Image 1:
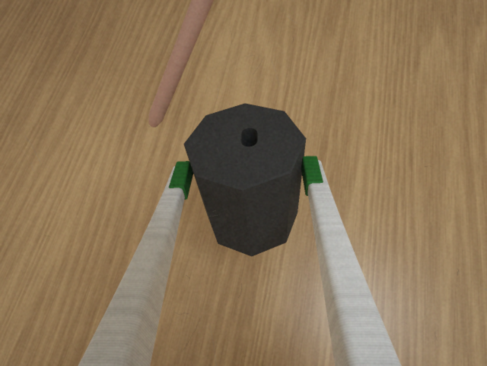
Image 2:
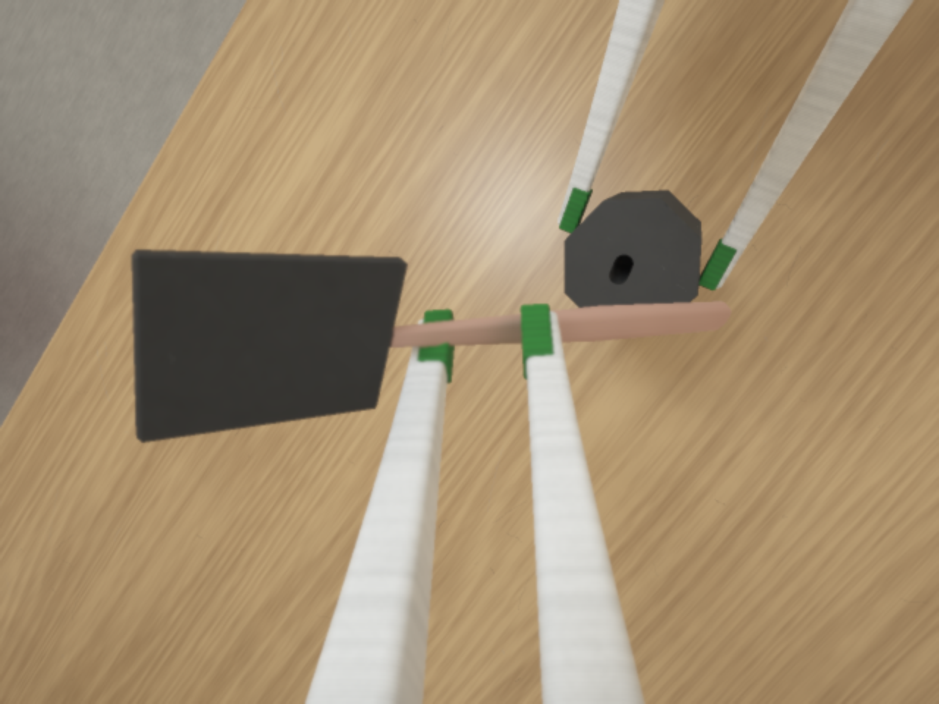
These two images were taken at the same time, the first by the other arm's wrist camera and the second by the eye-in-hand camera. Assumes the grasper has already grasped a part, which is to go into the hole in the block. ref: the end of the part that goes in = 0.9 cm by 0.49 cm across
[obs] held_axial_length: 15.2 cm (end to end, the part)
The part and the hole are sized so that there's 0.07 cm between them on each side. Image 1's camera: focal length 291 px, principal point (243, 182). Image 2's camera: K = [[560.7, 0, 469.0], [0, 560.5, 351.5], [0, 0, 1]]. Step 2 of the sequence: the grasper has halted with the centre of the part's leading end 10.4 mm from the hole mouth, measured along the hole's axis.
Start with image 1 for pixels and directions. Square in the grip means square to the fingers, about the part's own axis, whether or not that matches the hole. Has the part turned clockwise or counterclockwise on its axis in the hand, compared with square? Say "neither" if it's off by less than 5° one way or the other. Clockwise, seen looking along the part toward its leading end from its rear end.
clockwise
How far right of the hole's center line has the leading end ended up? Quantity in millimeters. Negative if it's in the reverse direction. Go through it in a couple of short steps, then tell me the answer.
Leading end at (153, 122), hole at (249, 137)
Gap along the axis ≈ 10.4 mm
Pushed straight in, it lands at (162, 143)
Its miss has a component of 85.8 px left
Scale that way ≈ 2.63 px/mm
Offset = 85.8 / 2.63 = 32.6 mm
Answer: -32.6
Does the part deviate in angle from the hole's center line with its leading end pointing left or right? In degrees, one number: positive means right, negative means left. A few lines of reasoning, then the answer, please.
Leading end at (153, 122)
30 mm back along its center line: (183, 47)
If it were straight, that would be at (118, 37)
The difference has a component of 59.3 px right
At about 3.58 px/mm, that's 59.3 / 3.58 = 16.6 mm
Its rear end leans asin(16.6 / 30) = 34° that way, so its leading end points left
Answer: -34
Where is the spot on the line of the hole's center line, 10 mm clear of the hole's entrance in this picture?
(247, 115)
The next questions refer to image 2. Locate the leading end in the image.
(724, 315)
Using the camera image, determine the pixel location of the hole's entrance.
(621, 269)
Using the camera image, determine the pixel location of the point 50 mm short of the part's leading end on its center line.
(614, 322)
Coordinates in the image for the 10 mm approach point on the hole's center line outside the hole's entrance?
(617, 275)
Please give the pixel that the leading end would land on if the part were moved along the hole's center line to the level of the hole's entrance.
(723, 307)
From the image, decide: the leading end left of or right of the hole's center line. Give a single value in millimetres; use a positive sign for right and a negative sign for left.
32.1
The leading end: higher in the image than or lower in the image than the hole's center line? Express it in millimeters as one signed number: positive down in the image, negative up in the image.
9.7
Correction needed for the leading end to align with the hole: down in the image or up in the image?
up
